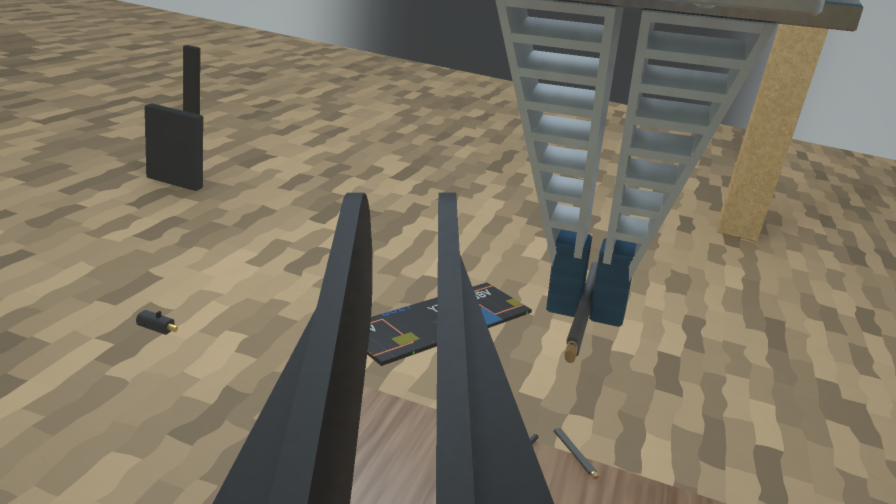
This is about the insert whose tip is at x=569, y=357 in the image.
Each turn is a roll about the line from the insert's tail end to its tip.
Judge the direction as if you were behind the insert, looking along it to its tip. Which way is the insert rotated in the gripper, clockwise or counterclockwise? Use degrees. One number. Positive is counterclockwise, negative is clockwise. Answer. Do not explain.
-13

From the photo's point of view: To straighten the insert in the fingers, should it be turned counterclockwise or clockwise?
clockwise
